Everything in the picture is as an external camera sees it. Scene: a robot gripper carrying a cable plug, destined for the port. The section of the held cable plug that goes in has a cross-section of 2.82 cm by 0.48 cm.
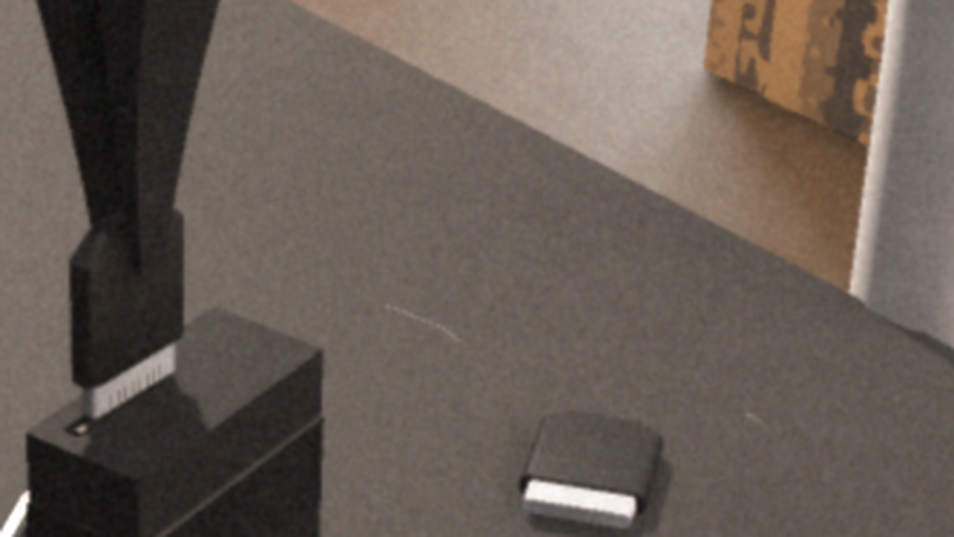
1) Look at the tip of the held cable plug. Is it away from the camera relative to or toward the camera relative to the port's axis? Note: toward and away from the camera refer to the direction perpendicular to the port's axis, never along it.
away

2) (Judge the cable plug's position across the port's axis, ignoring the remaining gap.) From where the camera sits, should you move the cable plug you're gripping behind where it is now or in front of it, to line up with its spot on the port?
In front

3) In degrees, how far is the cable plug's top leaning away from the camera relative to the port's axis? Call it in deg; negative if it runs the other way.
0.0

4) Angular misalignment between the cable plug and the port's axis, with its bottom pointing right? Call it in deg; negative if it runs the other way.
0.0
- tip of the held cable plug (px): (128, 390)
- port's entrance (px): (109, 407)
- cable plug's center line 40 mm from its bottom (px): (127, 236)
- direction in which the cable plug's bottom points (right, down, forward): [0.02, 0.85, 0.53]
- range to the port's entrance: 61.4 cm
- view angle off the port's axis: 57.5°
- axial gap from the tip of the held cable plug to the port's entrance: 1.0 mm
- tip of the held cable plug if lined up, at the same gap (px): (109, 403)
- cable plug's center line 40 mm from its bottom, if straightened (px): (127, 236)
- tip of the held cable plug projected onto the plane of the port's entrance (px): (128, 394)
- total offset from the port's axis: 6.7 mm
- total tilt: 0.0°
